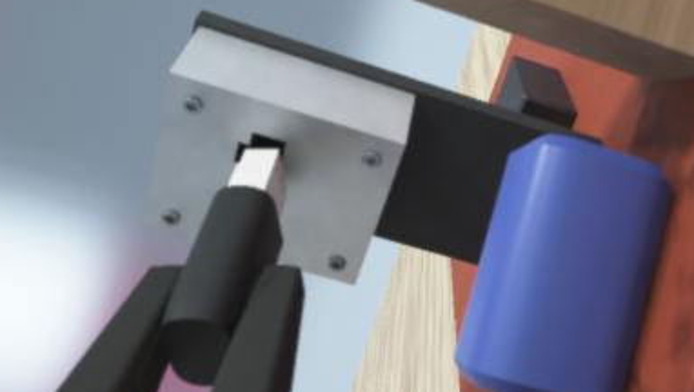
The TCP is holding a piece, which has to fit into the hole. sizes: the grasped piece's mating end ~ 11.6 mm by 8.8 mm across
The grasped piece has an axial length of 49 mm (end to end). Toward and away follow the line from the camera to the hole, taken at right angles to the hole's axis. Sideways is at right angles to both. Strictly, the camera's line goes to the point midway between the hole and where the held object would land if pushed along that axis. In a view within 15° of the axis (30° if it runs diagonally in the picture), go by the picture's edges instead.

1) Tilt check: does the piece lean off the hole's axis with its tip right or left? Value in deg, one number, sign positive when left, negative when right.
1
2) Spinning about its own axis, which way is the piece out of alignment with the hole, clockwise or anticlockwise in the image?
It's out anticlockwise.
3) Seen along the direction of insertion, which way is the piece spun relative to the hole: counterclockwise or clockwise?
It's spun counterclockwise.
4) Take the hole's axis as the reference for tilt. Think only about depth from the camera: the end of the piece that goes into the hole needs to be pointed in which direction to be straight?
Away from the camera
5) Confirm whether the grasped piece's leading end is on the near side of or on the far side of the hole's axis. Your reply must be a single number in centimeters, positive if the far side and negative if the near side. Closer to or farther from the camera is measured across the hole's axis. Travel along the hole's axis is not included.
0.05
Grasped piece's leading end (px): [267, 172]
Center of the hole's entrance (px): [263, 160]
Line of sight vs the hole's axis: 37°
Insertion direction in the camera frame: [0.00, -0.58, 0.82]
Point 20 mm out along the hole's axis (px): [239, 218]
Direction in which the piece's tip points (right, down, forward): [0.01, -0.62, 0.79]
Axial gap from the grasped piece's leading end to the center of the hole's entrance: 0.27 cm
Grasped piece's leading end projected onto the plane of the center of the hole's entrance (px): [270, 164]
